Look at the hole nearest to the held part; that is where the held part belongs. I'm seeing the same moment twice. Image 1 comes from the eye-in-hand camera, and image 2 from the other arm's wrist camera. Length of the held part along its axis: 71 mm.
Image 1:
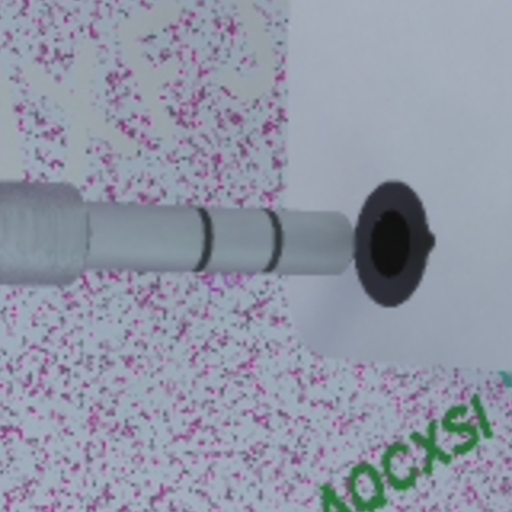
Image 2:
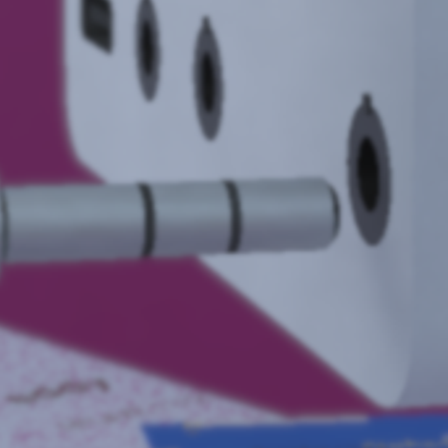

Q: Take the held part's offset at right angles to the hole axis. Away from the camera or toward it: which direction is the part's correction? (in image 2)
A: Toward the camera.
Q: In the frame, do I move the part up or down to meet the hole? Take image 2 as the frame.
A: up
